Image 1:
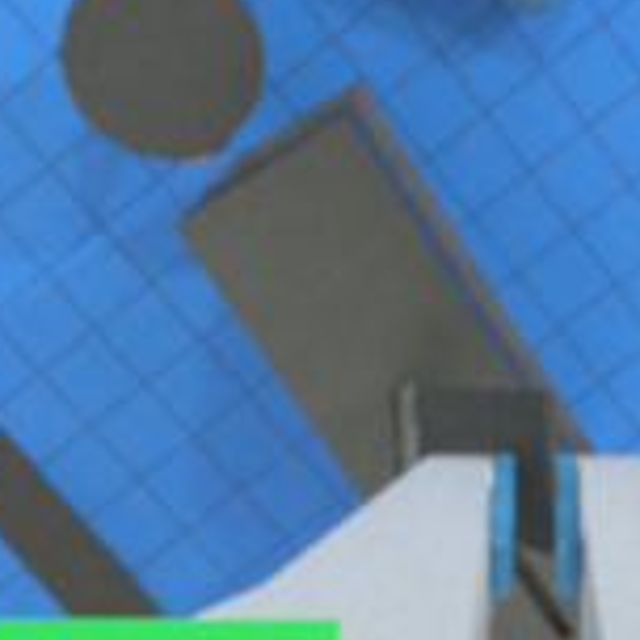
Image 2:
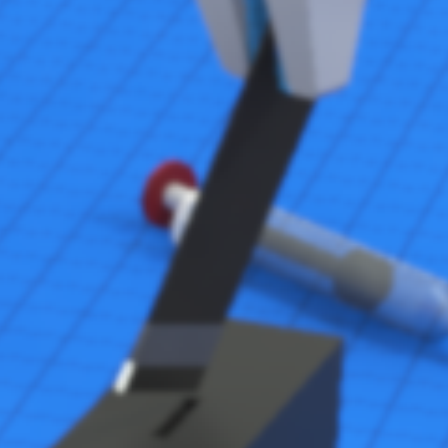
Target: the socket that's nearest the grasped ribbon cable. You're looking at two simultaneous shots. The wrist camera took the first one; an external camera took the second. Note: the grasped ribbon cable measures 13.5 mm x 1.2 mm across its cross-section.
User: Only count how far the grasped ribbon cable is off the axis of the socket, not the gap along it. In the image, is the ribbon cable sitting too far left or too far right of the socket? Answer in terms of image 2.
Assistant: Left
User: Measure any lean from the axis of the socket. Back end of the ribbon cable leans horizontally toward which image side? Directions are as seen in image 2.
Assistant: Right
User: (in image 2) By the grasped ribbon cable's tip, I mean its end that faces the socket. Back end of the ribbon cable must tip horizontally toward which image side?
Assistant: Left
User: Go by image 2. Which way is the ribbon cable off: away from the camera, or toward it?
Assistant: away
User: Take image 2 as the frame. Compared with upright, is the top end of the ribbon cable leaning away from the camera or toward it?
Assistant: toward
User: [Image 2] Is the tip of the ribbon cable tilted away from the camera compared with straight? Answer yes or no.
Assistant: yes
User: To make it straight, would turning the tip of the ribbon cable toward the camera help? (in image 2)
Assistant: Yes
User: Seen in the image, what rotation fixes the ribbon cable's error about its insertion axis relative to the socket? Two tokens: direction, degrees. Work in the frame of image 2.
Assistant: anticlockwise 31
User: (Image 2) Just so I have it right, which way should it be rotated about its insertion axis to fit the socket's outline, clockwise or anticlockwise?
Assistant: Anticlockwise
